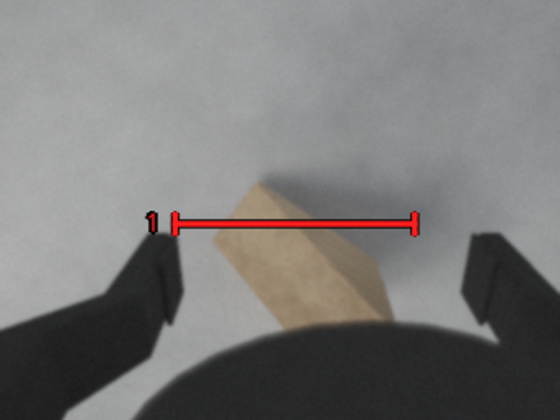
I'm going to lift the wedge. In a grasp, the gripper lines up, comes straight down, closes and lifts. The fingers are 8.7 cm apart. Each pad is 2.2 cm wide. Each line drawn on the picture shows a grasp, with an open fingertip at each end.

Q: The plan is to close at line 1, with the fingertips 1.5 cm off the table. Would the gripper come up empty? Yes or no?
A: Yes
